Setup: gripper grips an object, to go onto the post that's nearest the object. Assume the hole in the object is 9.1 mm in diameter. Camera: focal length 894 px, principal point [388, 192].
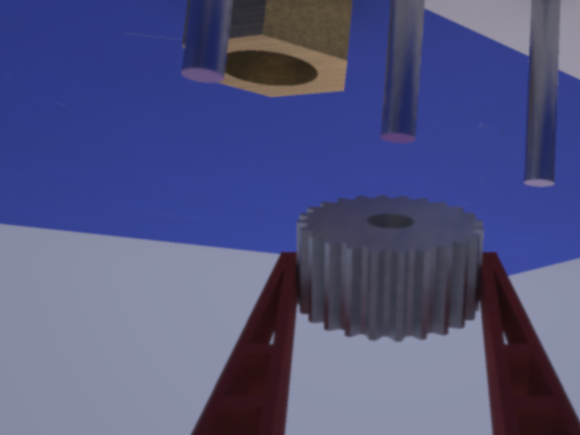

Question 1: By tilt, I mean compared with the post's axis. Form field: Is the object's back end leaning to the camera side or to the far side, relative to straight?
The back end leans 28.2° to the far side.

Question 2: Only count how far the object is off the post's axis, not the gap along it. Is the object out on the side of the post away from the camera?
No

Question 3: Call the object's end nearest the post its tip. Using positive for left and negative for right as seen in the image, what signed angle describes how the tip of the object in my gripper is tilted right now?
2.1°

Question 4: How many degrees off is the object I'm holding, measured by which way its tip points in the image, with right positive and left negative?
-2.1°
